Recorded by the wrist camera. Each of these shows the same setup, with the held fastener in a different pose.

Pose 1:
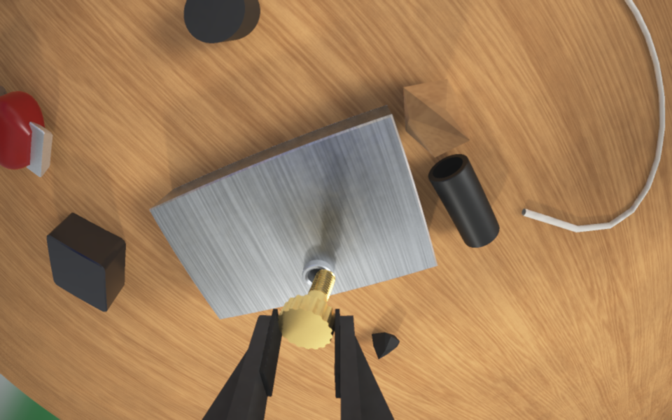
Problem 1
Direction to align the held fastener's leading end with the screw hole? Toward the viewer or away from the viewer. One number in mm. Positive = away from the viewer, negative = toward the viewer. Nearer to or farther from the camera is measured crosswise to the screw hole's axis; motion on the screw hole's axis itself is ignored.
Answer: 3
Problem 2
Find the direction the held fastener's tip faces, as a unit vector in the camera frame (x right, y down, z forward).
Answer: [0.21, -0.42, 0.88]

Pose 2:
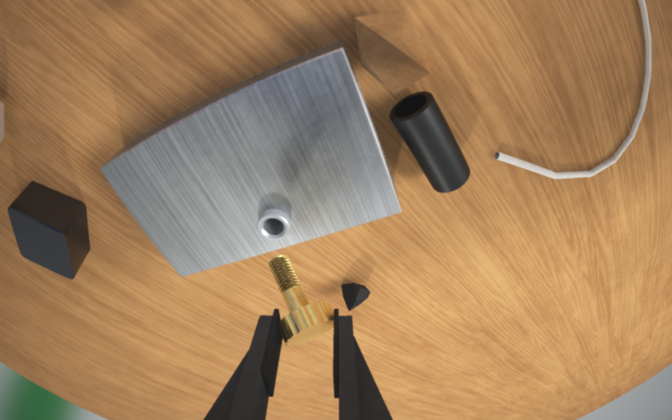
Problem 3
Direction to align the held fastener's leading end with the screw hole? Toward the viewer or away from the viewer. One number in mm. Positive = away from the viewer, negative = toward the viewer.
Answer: -6
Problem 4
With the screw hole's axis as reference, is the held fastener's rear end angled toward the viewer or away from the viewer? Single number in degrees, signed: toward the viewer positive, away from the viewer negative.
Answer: -13
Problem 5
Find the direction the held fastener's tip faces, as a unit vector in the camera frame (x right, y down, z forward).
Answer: [-0.44, -0.74, 0.51]

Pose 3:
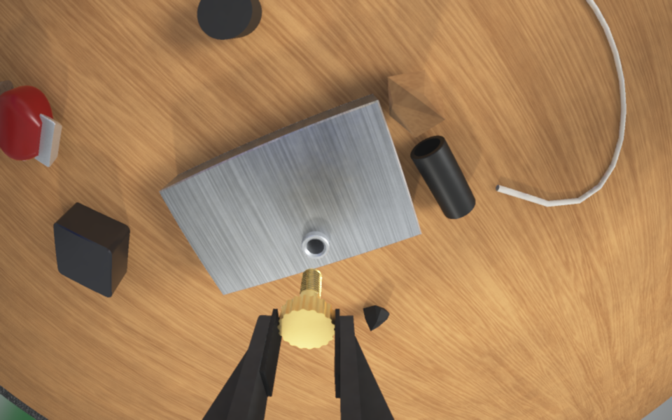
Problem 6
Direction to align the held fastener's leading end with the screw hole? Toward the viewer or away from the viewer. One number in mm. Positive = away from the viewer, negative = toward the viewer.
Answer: 0
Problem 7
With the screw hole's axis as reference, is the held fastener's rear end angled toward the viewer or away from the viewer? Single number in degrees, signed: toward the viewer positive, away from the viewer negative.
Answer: 0
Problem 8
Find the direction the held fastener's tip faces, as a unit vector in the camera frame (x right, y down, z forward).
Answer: [0.00, -0.43, 0.90]

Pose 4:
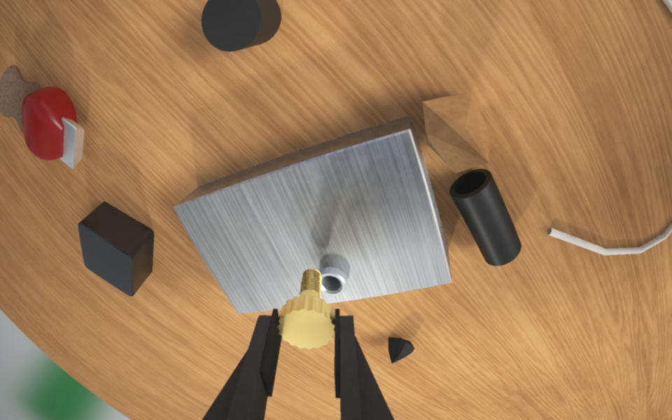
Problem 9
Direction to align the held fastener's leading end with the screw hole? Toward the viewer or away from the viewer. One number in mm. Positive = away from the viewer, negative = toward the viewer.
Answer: 3
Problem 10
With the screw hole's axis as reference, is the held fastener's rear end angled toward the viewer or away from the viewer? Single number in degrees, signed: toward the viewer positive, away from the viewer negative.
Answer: 6
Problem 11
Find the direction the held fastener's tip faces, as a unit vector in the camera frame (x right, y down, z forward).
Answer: [0.00, -0.43, 0.90]

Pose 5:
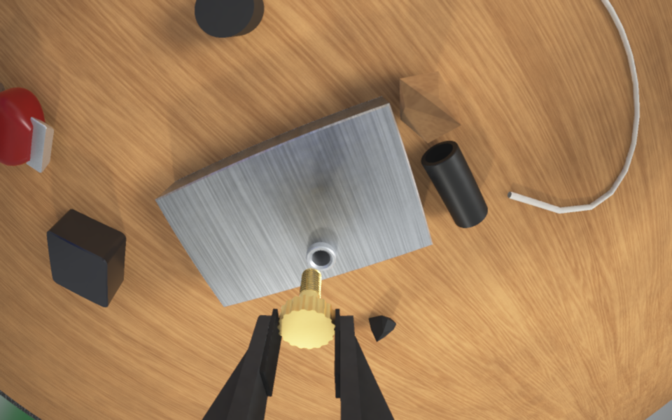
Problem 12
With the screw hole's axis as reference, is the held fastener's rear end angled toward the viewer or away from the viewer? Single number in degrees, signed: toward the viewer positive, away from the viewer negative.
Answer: 0
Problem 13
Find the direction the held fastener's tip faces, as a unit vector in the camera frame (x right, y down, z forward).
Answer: [0.00, -0.43, 0.90]

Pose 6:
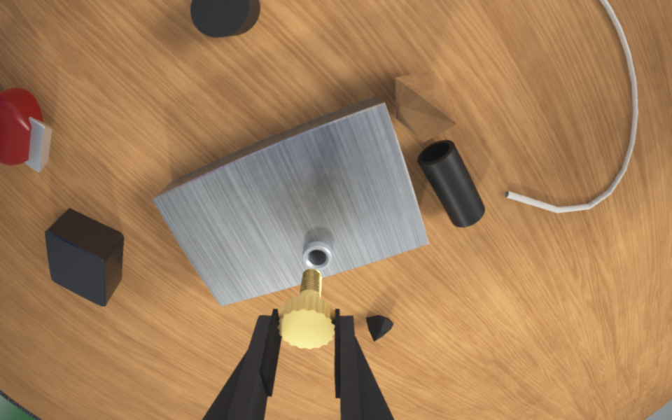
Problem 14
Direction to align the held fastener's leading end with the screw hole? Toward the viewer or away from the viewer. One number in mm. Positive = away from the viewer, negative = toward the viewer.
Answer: 0
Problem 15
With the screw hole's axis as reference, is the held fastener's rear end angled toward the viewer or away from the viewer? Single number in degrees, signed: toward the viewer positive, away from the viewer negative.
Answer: 0
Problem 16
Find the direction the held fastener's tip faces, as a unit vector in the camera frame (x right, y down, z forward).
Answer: [0.00, -0.43, 0.90]
